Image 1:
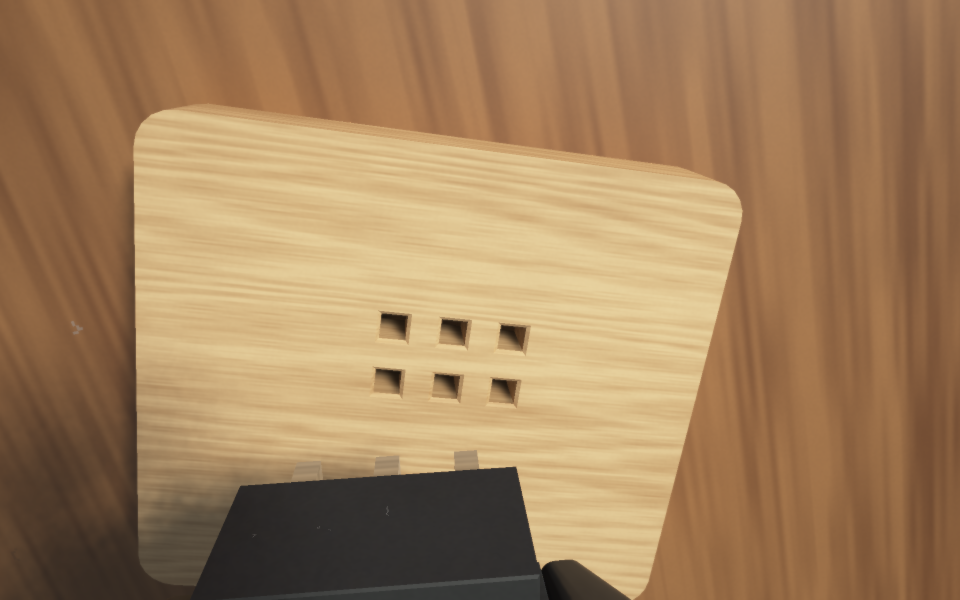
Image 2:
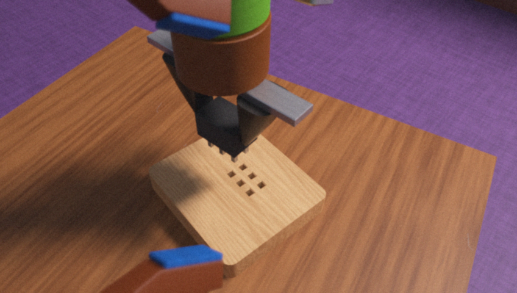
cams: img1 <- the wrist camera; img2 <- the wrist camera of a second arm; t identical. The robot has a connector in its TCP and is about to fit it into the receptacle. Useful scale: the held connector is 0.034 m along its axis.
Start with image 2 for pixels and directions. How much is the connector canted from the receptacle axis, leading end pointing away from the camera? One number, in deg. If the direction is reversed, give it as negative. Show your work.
If it were straight, the connector would be seen about 43° from end-on
It's seen about 43° from end-on
Its tail end leans 43 - 43 = 0°
=> 0
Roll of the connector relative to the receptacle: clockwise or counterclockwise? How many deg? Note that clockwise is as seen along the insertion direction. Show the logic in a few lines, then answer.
Across its leading end, its midline runs from [221, 154] to [235, 142]
Matched to the receptacle, that would run from [219, 153] to [236, 143]
So it's rolled about 10° counterclockwise
=> 10° counterclockwise
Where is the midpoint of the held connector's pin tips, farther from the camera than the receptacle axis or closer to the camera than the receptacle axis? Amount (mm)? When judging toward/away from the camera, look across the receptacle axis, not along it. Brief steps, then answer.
Image 2: leading end at [228, 148], receptacle at [245, 179]
Image 1: leading end at [391, 499], receptacle at [449, 361]
Let g be the gap along the axis, d the offset away from image 2's camera, and s the offset to the right in image 2
s ≈ -13.5 mm
In image 2 it looks 23.2 mm out along the axis: 0.62 g + 0.78 d + 0.02 s = 23.2
In image 1 it looks 20.2 mm out along the axis: 0.4 g - 0.71 d - 0.57 s = 20.2
Solving: g = 35.1 mm, d = 2.2 mm
=> 2.2 mm farther
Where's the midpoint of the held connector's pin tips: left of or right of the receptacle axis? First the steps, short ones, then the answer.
Leading end at [228, 148], receptacle at [245, 179]
Gap along the axis ≈ 35.0 mm
Pushed straight in, it lands at [229, 177]
Its miss has a component of 16.5 px left
Scale that way ≈ 1.22 px/mm
Offset = 16.5 / 1.22 = 13.5 mm
=> Left
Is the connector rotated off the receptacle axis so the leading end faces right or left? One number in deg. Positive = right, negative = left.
1
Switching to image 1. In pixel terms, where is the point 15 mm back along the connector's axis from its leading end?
[386, 563]
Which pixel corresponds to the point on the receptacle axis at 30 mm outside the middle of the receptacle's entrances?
[459, 435]
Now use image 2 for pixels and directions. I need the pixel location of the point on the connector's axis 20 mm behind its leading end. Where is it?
[226, 129]
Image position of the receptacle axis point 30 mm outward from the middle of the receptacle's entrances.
[246, 154]
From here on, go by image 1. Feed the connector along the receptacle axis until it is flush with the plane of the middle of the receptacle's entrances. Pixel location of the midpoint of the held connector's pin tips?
[395, 398]
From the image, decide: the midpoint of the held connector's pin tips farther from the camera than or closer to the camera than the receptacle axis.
Farther
